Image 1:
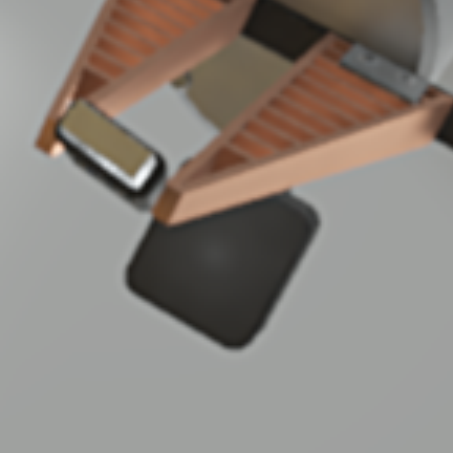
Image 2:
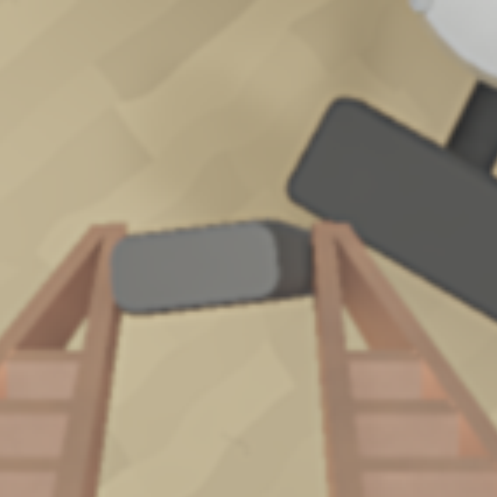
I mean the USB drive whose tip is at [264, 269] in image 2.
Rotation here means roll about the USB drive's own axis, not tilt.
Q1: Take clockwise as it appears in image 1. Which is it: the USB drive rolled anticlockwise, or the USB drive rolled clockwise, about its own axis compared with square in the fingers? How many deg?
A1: clockwise, 6°

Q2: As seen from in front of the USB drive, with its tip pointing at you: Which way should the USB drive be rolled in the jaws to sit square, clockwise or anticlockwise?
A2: anticlockwise

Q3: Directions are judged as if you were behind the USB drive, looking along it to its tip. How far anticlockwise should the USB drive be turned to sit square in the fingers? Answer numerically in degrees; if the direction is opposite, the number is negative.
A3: -6

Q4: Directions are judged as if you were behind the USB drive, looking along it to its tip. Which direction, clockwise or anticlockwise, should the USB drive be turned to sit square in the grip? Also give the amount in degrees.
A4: clockwise, 6°
